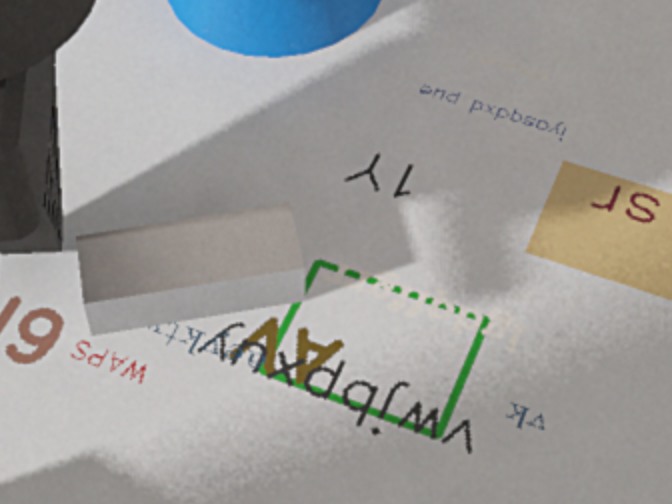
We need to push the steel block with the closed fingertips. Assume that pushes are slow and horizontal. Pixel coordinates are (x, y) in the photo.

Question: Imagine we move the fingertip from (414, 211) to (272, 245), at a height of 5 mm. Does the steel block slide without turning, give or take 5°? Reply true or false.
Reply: true
